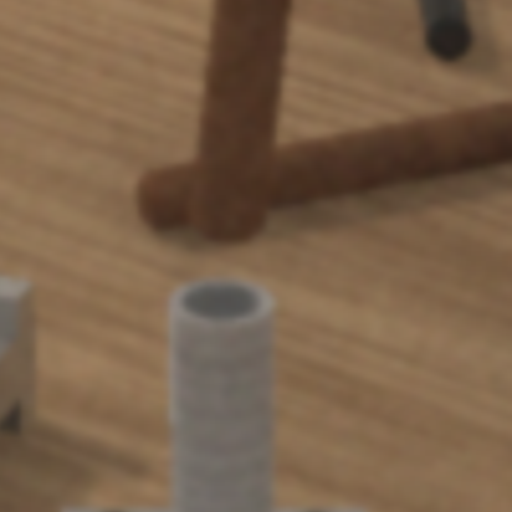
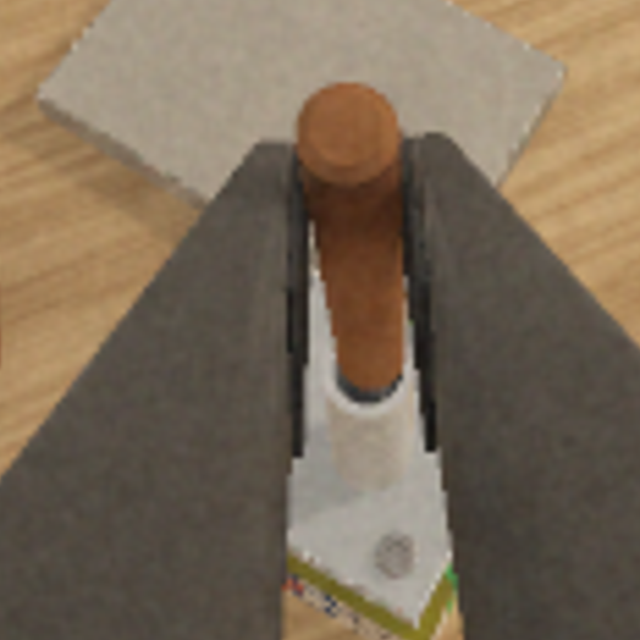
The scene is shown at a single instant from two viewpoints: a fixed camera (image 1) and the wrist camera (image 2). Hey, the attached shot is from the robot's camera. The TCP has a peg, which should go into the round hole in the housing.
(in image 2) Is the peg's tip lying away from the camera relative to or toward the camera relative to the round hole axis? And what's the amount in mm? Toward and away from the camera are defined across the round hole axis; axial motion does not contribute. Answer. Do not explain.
Toward, 0.8 mm

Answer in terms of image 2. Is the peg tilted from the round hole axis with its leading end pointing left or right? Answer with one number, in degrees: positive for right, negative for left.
1

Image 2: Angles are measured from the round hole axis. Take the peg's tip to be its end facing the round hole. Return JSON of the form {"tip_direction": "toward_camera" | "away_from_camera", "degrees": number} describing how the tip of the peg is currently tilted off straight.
{"tip_direction": "away_from_camera", "degrees": 7}

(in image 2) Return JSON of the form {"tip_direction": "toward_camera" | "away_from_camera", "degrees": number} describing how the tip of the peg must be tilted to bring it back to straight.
{"tip_direction": "toward_camera", "degrees": 7}
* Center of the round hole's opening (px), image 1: [221, 301]
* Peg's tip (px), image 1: [225, 233]
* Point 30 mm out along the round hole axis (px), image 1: [220, 32]
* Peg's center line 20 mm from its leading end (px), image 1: [246, 50]
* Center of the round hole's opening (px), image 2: [367, 369]
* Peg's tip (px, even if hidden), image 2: [371, 355]
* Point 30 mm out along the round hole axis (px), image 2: [363, 274]
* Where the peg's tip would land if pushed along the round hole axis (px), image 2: [372, 376]
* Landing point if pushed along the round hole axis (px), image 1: [226, 298]

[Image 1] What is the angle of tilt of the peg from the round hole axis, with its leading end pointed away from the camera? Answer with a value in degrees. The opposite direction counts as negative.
-3

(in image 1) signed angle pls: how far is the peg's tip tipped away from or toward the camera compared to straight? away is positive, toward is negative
-3°
